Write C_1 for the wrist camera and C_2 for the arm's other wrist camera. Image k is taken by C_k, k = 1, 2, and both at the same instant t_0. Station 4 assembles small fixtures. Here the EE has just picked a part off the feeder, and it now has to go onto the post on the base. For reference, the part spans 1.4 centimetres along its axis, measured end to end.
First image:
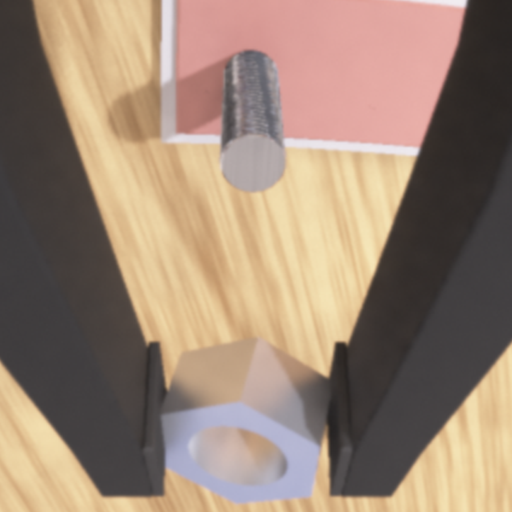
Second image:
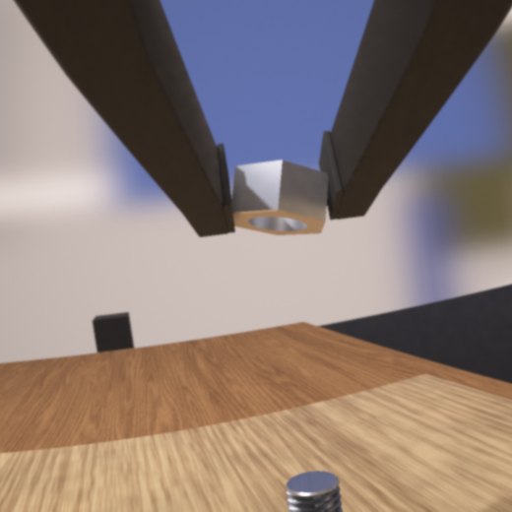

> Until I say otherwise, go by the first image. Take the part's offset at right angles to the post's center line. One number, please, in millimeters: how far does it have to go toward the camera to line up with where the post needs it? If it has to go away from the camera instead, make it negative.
+6 mm

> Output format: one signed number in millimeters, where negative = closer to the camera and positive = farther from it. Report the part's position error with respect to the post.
6

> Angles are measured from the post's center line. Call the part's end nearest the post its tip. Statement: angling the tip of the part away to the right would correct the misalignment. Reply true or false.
false

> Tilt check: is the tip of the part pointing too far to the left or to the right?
right

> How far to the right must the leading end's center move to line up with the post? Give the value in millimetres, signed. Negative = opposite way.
0

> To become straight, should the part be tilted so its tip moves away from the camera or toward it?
It should be tilted so its tip moves away from the camera.
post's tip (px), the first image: (253, 164)
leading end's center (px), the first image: (255, 392)
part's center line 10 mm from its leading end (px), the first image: (242, 439)
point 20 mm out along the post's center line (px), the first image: (253, 205)
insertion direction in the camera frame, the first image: [0.00, -0.73, 0.69]
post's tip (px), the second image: (311, 481)
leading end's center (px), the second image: (277, 224)
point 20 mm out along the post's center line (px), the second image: (303, 419)
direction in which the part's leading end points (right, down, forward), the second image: [-0.08, 0.96, -0.25]
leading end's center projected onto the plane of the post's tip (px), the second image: (310, 473)
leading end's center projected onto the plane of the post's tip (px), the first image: (251, 186)
